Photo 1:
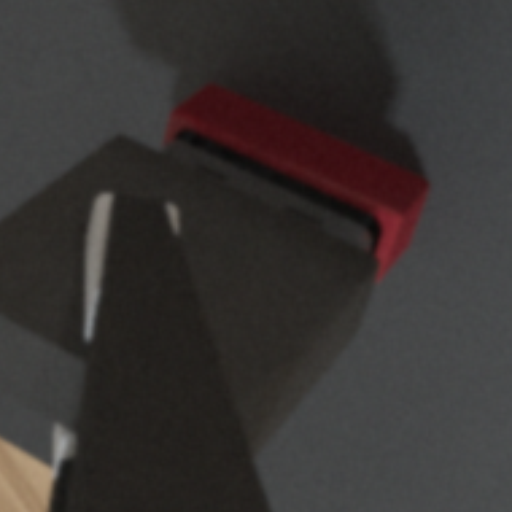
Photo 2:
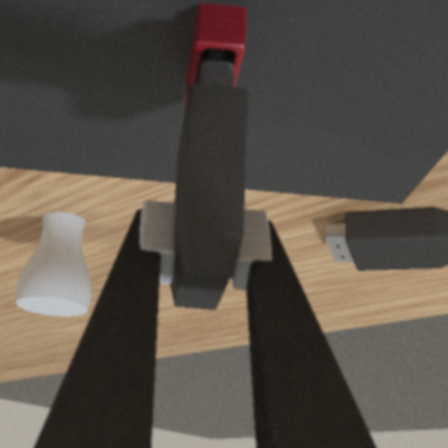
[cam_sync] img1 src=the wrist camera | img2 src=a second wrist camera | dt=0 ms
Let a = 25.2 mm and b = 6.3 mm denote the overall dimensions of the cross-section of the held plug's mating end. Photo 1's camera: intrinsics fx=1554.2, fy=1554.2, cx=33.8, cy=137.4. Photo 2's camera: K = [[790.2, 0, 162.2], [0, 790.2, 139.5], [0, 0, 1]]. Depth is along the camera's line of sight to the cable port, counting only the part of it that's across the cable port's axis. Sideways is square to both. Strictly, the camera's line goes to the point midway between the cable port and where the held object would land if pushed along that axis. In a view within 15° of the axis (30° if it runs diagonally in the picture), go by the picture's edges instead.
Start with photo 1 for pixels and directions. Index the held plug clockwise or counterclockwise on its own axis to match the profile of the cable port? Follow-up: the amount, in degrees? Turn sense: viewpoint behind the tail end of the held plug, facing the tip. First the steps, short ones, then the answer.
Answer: Across its tip, its midline runs from (163, 157) to (368, 255)
Matched to the cable port, that would run from (163, 157) to (368, 255)
So it's rolled about 0°
=> 0°
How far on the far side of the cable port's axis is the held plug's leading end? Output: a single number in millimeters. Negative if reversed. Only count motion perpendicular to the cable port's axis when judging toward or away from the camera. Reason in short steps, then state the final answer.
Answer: Photo 1: tip at (262, 205), cable port at (271, 195)
Photo 2: tip at (211, 94), cable port at (212, 83)
Let g be the gap along the axis, d the offset away from photo 1's camera, and s the offset downward in photo 1
s ≈ 0.1 mm
In photo 1 it looks 1.4 mm out along the axis: 0.58 g + 0.81 d = 1.4
In photo 2 it looks 2.2 mm out along the axis: 0.86 g + 0.26 d - 0.45 s = 2.2
Solving: g = 2.7 mm, d = -0.2 mm
=> -0.2
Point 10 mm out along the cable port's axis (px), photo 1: (231, 233)
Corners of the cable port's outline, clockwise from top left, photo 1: (177, 122), (387, 220), (369, 272), (164, 172)
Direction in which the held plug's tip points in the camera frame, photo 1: [0.54, -0.37, 0.75]
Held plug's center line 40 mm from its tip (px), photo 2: (201, 287)
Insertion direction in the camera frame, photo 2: [0.07, -0.89, 0.45]
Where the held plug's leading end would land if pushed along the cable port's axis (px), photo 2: (212, 82)
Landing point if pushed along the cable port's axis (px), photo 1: (272, 195)
